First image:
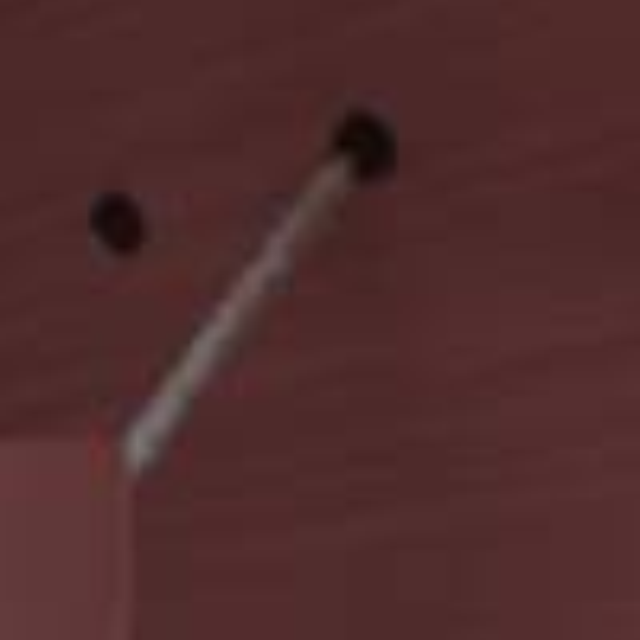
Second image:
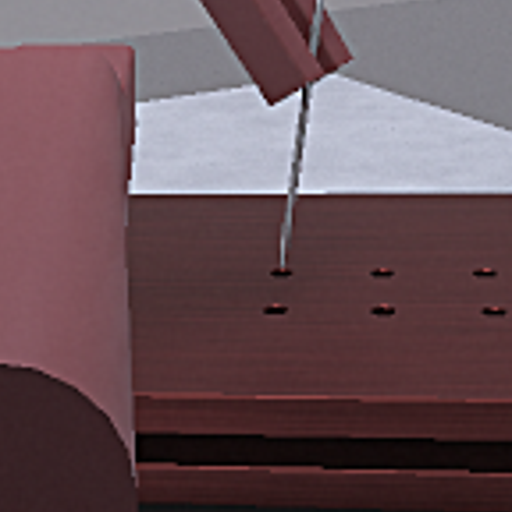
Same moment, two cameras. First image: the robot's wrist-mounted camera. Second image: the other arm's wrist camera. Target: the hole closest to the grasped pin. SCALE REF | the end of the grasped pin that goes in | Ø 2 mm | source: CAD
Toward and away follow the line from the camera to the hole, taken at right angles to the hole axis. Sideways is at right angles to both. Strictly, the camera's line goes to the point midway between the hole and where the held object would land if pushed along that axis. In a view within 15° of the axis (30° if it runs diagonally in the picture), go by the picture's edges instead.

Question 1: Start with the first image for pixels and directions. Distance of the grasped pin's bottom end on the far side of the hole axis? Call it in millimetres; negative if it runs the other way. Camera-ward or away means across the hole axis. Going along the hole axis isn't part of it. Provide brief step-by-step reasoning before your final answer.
The first image: tip at (352, 155), hole at (361, 149)
The second image: tip at (281, 267), hole at (281, 272)
Let g be the gap along the axis, d the offset away from the first image's camera, and s the offset downward in the first image
s ≈ 0.1 mm
In the first image it looks 0.7 mm out along the axis: 0.55 g + 0.83 d = 0.7
In the second image it looks 1.1 mm out along the axis: 0.94 g + 0.02 d + 0.35 s = 1.1
Solving: g = 1.1 mm, d = 0.1 mm
Answer: 0.1
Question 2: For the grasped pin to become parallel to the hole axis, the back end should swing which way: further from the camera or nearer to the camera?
Nearer
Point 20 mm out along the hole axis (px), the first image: (198, 228)
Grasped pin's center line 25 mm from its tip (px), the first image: (170, 405)
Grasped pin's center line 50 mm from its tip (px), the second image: (312, 50)
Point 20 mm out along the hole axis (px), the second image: (279, 187)
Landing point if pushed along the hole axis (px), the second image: (281, 272)
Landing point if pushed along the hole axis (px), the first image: (360, 151)
